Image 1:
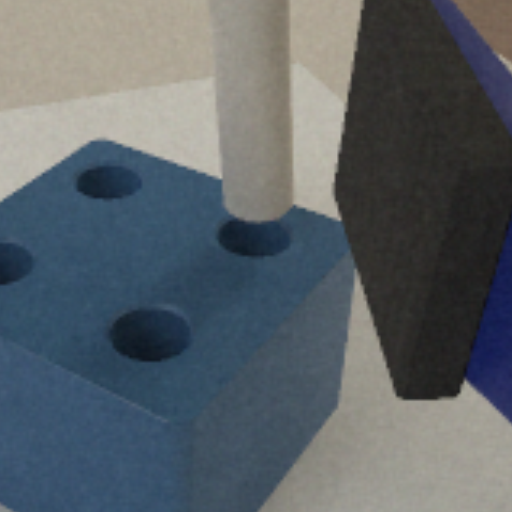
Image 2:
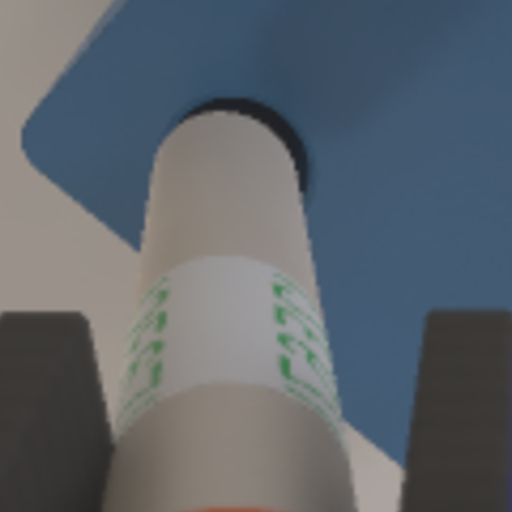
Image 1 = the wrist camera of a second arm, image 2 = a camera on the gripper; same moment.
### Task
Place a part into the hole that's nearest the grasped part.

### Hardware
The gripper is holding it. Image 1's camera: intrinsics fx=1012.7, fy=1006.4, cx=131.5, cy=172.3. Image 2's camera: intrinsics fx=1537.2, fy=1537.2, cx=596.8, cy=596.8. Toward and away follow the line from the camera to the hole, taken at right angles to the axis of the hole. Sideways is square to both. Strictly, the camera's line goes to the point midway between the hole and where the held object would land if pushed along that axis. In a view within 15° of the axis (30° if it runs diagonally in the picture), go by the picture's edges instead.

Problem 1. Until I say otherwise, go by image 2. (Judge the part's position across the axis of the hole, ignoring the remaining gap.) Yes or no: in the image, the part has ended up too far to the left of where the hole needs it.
Yes
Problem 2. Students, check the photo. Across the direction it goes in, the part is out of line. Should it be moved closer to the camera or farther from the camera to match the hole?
Farther
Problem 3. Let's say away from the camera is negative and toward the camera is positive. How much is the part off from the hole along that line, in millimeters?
+1.7 mm
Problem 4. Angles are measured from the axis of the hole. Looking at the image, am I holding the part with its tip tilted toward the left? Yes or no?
Yes
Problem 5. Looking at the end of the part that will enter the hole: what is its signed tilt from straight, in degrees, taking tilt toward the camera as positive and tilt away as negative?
-7°
